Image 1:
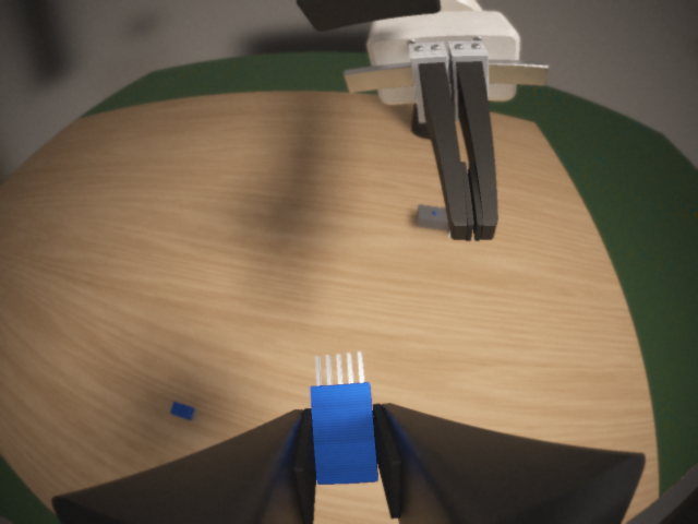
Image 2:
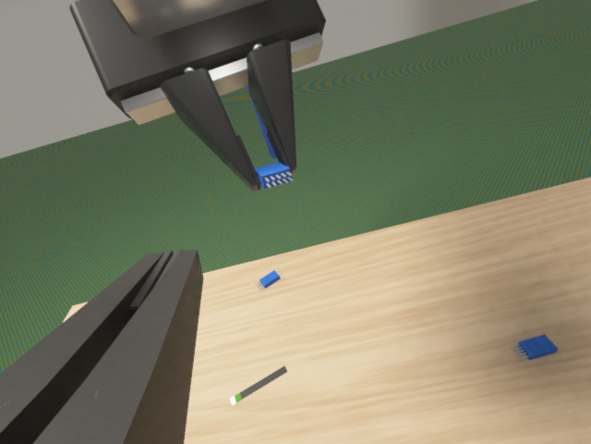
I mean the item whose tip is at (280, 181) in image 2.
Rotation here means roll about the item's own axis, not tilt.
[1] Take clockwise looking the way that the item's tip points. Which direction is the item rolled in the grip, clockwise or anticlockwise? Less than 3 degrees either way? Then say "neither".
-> anticlockwise

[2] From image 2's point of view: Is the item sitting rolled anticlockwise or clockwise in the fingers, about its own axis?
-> clockwise

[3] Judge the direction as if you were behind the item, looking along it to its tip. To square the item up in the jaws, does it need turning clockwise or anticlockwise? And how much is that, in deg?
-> clockwise, 7 degrees
